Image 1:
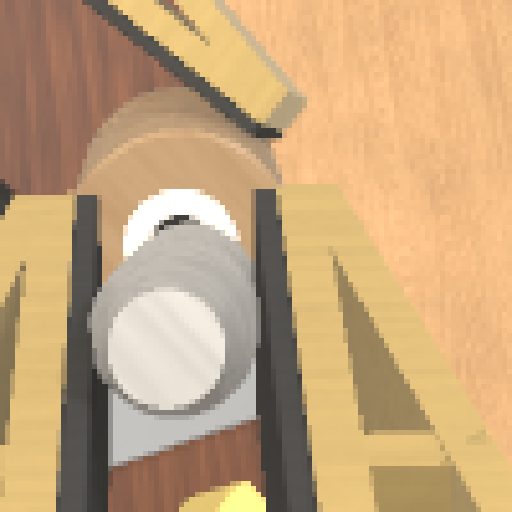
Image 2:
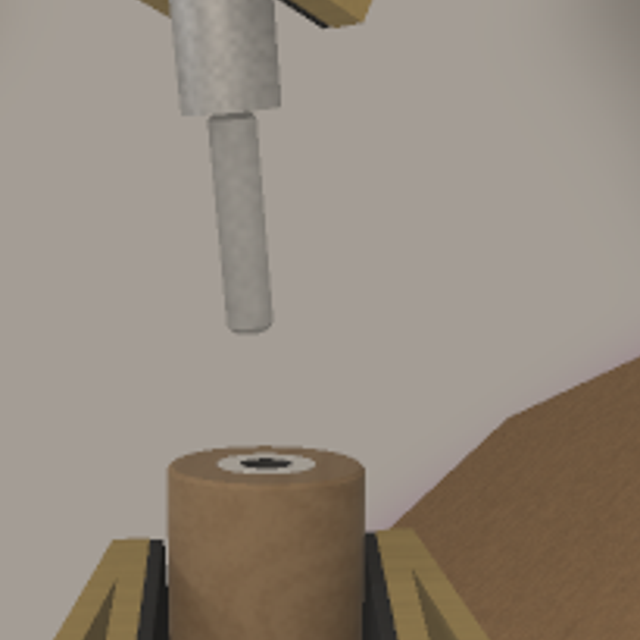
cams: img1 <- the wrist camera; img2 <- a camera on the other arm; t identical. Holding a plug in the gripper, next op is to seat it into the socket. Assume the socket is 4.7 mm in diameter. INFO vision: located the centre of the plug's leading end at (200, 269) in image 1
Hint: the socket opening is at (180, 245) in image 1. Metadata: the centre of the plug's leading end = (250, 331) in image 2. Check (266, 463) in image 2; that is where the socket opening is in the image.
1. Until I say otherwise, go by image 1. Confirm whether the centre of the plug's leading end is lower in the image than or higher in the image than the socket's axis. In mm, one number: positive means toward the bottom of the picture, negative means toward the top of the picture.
-0.7
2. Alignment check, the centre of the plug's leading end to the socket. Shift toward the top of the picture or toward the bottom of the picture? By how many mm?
0.7 mm down
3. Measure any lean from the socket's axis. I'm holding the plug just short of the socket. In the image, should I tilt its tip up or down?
Up
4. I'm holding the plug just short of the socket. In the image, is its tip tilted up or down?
Down
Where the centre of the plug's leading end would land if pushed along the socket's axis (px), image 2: (250, 462)
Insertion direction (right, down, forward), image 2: [0.00, 0.97, 0.23]
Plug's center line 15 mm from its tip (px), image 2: (234, 149)
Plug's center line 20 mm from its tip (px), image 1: (189, 294)
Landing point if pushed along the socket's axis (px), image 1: (198, 236)
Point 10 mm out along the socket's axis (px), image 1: (180, 274)
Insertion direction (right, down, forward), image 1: [0.01, -0.11, 0.99]
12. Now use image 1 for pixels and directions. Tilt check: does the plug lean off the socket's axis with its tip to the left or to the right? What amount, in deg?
2.3° right
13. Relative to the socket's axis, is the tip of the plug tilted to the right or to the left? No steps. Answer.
Right
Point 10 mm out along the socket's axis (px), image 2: (266, 349)
